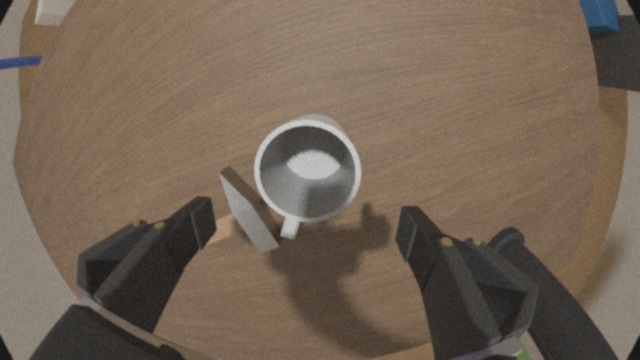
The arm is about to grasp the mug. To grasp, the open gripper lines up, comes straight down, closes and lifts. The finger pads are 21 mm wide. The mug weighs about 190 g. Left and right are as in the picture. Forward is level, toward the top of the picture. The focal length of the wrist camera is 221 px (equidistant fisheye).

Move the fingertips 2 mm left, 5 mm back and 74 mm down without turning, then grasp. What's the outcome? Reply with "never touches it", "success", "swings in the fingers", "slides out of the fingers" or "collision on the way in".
success
